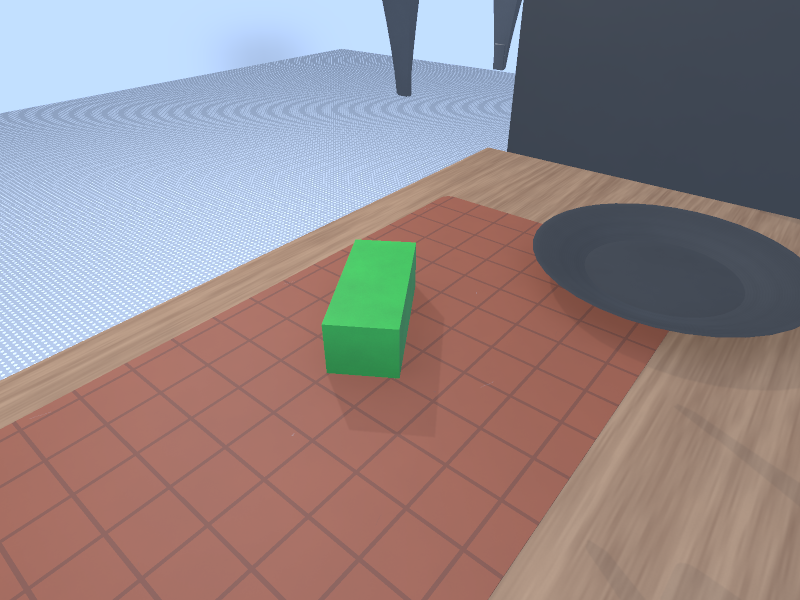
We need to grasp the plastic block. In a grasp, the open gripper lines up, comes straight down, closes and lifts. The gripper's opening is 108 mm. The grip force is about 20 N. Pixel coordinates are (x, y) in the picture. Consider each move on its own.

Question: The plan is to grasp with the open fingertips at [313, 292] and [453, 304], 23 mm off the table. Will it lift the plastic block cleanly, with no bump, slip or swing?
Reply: Yes

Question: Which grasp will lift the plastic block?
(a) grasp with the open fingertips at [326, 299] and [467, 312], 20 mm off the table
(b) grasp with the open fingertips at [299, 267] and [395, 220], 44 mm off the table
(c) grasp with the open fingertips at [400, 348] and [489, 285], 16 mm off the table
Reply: (a)

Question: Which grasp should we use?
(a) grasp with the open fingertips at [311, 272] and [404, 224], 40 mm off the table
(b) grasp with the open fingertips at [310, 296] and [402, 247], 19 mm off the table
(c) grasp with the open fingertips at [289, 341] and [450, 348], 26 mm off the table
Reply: (c)

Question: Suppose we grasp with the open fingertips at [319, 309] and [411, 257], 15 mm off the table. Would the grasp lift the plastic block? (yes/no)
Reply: no

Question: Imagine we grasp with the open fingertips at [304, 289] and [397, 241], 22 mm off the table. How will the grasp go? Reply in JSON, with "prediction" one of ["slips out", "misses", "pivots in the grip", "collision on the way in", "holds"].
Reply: {"prediction": "slips out"}

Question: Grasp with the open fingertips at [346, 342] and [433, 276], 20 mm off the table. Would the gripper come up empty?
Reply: Yes.
